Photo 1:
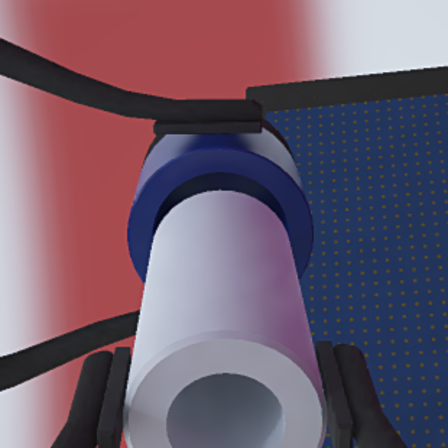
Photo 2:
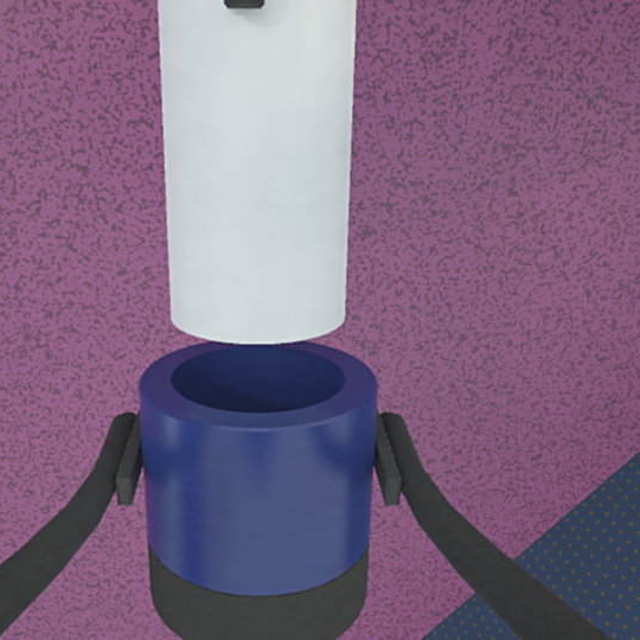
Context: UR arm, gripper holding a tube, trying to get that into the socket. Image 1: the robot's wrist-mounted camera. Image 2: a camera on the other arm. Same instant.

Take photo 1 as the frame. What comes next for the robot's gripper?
It's lined up and straight, so slide it straight in.
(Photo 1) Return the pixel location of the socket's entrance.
[220, 238]
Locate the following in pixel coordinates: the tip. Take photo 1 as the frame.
[221, 257]
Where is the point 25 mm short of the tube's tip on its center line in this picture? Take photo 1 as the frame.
[222, 312]
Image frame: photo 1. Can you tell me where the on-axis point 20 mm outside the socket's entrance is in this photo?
[221, 276]
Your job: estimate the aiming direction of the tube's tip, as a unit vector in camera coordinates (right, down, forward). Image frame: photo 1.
[-0.04, -0.36, 0.93]
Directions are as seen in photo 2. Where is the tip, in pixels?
[257, 314]
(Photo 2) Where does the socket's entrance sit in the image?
[257, 375]
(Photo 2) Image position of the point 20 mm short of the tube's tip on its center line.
[257, 187]
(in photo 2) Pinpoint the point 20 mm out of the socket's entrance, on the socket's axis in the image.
[257, 255]
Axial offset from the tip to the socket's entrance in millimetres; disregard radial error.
10 mm
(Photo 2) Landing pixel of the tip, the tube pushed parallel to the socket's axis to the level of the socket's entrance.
[257, 375]
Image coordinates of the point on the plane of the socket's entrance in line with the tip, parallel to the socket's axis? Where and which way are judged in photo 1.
[220, 238]
